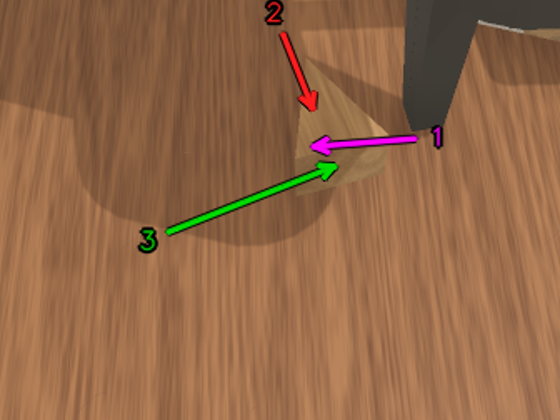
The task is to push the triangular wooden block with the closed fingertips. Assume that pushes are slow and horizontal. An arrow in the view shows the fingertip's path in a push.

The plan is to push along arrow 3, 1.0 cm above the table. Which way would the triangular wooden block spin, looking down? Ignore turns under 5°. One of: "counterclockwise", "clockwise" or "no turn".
counterclockwise
